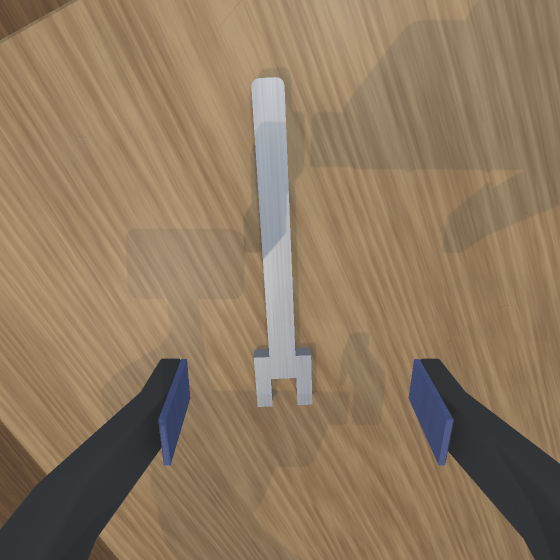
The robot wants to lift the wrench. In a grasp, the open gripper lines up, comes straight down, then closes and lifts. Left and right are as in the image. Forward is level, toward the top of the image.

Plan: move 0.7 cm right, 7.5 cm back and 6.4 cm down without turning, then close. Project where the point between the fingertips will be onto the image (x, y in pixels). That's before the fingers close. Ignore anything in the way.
(303, 421)

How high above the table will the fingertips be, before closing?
2.2 cm

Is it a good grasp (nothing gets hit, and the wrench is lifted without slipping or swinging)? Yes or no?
No
